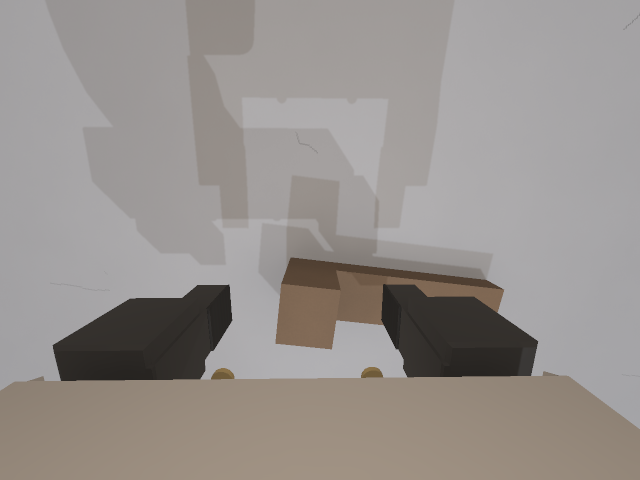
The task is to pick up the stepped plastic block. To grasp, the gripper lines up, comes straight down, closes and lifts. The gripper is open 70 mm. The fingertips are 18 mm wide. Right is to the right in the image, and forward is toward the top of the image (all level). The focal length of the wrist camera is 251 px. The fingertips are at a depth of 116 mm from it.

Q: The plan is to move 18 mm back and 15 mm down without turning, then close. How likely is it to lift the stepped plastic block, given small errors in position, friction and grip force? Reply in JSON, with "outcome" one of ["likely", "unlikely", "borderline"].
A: {"outcome": "likely"}

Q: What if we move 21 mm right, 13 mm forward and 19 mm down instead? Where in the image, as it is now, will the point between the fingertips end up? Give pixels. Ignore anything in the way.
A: (348, 264)

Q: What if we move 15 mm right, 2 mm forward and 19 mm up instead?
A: (344, 319)
